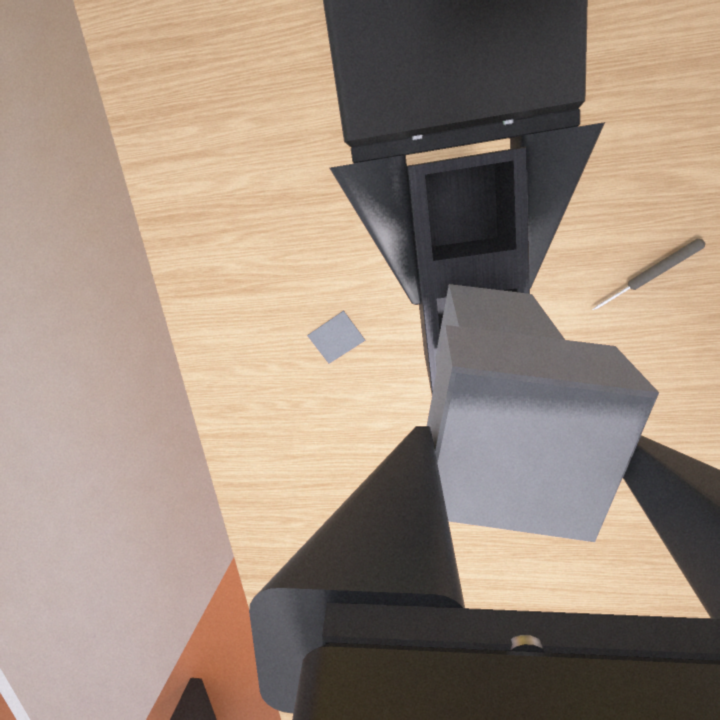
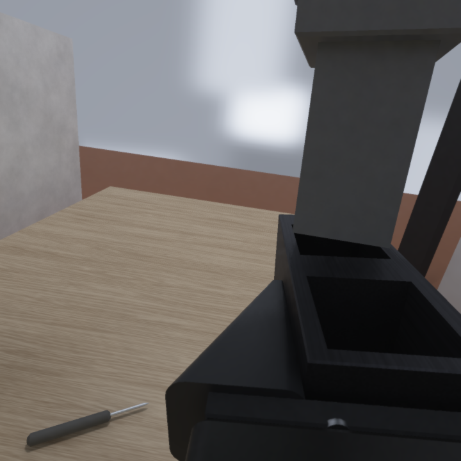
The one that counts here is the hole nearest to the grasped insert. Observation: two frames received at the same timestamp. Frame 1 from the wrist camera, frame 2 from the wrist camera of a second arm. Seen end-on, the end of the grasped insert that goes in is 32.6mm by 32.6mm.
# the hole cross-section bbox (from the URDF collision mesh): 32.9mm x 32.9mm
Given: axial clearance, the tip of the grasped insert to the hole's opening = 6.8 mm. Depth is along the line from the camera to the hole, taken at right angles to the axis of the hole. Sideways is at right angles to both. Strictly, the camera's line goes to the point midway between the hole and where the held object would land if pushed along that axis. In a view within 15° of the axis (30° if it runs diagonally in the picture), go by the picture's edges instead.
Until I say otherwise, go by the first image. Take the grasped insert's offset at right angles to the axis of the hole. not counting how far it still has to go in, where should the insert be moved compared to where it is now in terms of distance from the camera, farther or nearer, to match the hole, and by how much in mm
farther, 3.5 mm
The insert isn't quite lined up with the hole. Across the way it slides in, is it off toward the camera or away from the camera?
toward
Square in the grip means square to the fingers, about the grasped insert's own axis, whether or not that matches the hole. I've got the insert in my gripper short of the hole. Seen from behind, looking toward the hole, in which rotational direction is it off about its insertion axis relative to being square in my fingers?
Clockwise
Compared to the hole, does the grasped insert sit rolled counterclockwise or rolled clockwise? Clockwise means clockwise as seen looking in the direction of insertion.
Clockwise
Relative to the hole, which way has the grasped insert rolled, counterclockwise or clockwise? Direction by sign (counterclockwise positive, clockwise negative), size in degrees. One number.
-14.3
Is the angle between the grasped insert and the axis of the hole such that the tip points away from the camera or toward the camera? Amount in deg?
2.1° toward
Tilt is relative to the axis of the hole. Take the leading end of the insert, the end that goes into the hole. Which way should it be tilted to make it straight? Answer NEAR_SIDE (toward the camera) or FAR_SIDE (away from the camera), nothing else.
FAR_SIDE
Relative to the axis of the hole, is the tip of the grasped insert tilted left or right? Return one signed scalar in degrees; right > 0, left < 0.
3.9
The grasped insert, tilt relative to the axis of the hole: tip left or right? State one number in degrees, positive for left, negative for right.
-3.9
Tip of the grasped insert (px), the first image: (481, 327)
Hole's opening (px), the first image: (479, 331)
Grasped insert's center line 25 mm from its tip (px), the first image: (490, 353)
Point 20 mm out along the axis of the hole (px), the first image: (488, 347)
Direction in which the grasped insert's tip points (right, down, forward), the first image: [0.10, -0.43, 0.90]
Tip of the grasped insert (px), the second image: (339, 227)
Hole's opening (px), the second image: (334, 239)
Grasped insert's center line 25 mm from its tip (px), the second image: (350, 164)
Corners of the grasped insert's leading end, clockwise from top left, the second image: (302, 212), (378, 223), (389, 248), (292, 232)
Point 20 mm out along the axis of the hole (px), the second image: (341, 192)
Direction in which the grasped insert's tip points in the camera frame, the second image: [-0.07, 0.95, 0.31]
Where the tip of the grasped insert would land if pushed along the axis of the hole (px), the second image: (336, 243)
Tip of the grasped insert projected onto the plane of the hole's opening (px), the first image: (478, 322)
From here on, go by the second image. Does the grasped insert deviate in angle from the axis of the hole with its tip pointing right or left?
Left
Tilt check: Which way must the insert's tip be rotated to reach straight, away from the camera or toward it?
The tip must be rotated 4.1° away from the camera.
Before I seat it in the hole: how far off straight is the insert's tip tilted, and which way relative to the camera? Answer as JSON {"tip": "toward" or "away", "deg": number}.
{"tip": "toward", "deg": 4.1}
